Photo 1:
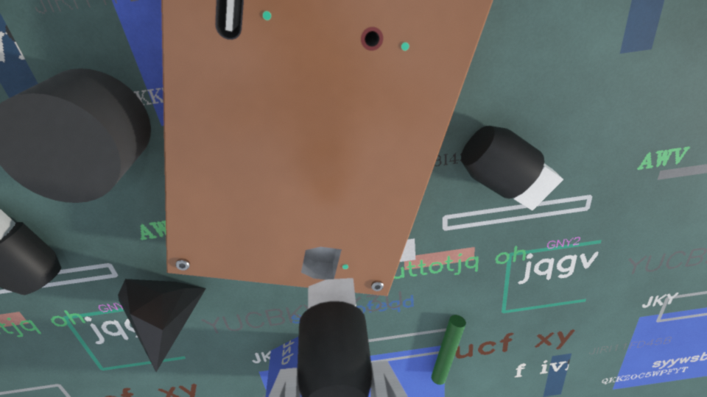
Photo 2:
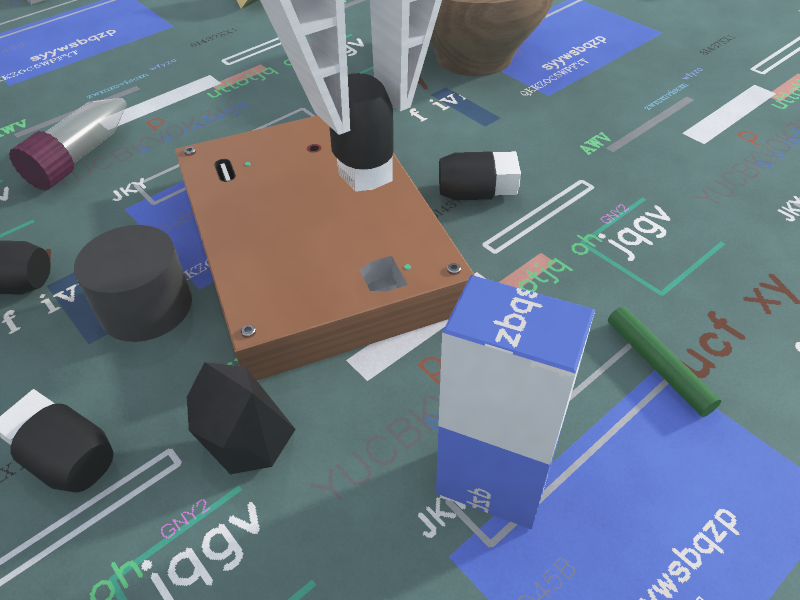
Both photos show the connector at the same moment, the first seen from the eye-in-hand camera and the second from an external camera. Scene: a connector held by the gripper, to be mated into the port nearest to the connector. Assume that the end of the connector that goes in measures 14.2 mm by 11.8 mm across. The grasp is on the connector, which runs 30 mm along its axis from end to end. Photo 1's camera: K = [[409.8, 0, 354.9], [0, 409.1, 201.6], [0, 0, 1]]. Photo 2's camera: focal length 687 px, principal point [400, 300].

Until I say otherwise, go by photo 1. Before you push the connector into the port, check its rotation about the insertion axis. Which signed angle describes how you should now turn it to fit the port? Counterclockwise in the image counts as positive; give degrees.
-13°
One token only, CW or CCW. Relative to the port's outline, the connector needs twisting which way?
CW
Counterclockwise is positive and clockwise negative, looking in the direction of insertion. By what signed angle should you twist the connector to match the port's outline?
-13°
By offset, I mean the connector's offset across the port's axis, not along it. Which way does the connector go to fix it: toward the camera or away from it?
Away from the camera, 13 mm.
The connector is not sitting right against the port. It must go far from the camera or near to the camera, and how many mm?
Far from the camera, by 13 mm.
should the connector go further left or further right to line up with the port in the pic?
further left
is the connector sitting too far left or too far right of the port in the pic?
too far right
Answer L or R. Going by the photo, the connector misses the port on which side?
R
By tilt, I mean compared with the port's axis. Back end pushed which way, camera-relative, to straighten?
Toward the camera.
